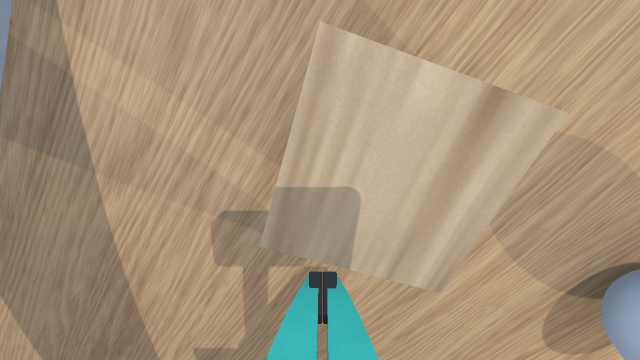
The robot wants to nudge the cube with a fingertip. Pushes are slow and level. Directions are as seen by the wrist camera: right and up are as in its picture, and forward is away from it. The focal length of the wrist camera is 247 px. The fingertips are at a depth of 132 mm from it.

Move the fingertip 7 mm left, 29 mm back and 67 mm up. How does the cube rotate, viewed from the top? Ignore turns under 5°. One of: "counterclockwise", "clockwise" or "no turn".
clockwise
